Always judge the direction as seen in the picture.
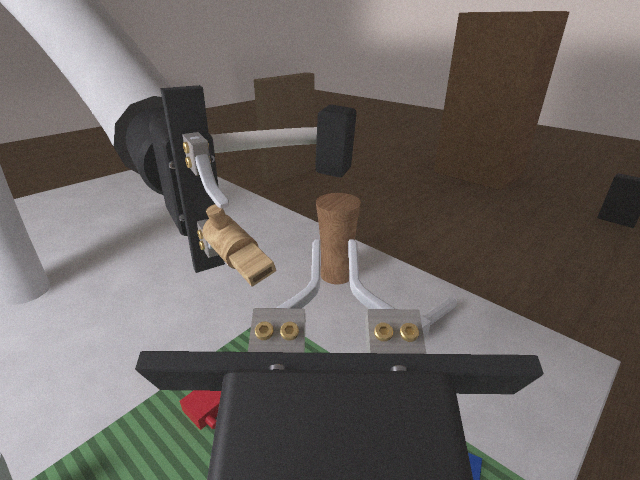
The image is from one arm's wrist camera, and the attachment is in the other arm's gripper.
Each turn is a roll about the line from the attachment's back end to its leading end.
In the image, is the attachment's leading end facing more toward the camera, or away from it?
toward

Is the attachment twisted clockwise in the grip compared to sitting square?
no
